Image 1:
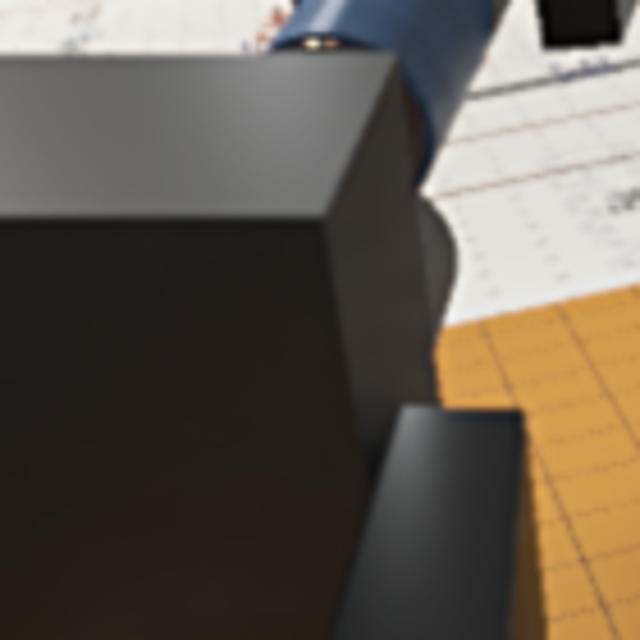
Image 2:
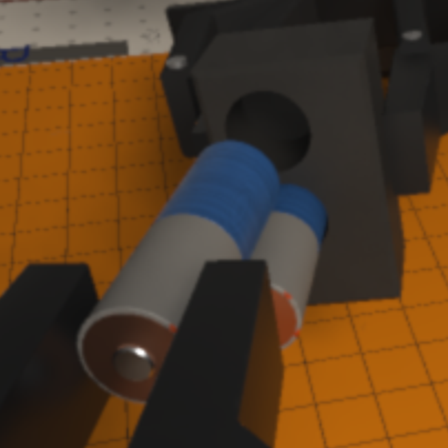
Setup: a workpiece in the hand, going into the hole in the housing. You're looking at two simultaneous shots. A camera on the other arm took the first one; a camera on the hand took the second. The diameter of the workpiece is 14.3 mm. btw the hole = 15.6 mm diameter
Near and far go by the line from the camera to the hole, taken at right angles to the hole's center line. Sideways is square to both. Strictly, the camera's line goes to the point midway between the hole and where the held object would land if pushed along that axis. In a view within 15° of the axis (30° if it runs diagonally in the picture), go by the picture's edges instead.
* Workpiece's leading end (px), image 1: (336, 132)
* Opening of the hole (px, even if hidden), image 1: (244, 233)
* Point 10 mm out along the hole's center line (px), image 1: (278, 169)
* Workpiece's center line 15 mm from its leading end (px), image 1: (381, 56)
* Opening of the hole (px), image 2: (268, 132)
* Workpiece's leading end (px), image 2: (237, 181)
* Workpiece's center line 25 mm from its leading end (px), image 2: (194, 255)
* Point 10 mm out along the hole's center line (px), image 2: (258, 154)
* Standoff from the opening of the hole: 18.4 mm
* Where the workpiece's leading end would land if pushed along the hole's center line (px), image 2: (256, 138)
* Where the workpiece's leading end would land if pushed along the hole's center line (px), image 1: (282, 245)
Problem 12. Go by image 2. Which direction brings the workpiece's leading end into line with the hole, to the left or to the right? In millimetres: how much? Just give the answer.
Right, 1.4 mm
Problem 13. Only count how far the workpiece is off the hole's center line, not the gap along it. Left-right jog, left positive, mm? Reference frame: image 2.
-1.4 mm
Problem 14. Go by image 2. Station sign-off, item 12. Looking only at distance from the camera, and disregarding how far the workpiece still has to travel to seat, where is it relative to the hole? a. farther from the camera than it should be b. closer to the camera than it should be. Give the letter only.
a
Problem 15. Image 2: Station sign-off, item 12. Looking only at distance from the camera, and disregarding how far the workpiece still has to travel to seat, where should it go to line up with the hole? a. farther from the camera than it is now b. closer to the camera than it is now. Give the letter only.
b
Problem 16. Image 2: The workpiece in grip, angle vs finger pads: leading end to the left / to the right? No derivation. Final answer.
Right
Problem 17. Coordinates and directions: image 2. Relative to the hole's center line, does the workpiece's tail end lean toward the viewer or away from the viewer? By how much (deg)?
Away, 1°
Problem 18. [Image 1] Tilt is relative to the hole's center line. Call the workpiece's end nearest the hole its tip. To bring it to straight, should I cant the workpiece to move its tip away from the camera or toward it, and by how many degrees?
Tip toward the camera, 2°
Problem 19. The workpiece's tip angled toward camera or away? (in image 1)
away
